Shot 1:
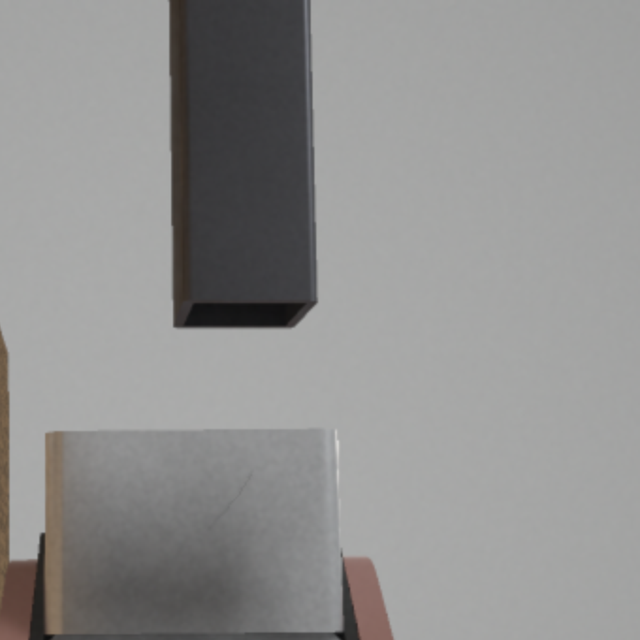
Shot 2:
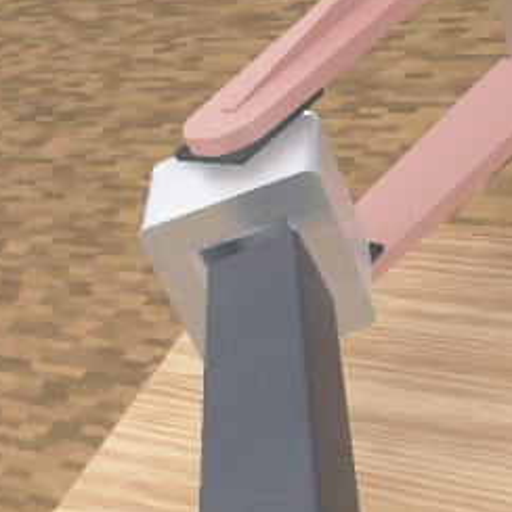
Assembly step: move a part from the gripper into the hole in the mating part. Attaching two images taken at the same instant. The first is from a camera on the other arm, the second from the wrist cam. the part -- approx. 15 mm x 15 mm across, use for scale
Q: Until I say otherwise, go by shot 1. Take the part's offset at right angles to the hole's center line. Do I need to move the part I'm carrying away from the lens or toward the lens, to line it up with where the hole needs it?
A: I need to move it away from the lens.
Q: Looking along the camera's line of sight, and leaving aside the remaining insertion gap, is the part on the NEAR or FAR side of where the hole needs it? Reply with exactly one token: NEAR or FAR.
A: NEAR
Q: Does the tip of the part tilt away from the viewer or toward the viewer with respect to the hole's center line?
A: Away
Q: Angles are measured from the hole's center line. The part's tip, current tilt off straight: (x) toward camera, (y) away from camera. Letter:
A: y
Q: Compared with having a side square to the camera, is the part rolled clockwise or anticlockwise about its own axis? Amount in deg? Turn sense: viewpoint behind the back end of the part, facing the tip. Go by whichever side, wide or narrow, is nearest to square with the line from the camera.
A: Anticlockwise, 8.7 degrees
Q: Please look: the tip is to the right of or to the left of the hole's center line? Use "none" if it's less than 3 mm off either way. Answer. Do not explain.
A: Right
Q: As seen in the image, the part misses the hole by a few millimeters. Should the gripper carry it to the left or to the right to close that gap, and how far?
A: To the left, 7 mm
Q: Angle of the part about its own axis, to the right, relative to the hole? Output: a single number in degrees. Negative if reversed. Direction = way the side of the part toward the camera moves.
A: 3.6
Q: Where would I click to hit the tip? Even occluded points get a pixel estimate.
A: (241, 315)
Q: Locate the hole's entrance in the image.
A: (186, 449)
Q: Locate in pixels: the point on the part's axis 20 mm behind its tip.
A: (238, 148)
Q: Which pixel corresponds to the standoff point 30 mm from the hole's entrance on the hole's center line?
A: (183, 207)
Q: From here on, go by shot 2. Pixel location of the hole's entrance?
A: (259, 279)
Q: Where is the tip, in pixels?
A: (271, 286)
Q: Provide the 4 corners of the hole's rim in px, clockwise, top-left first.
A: (198, 256), (286, 225), (319, 301), (234, 329)
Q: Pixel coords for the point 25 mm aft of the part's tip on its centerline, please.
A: (275, 381)
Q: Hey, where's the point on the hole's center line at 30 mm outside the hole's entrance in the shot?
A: (255, 386)
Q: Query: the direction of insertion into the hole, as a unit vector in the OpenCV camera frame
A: [0.05, -0.64, 0.77]
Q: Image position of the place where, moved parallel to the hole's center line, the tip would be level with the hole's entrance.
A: (272, 237)
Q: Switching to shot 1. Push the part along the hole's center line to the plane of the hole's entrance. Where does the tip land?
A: (244, 443)
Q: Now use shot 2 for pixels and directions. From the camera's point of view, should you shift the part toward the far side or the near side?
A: The far side
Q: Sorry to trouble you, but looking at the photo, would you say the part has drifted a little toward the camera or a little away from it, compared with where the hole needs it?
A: toward
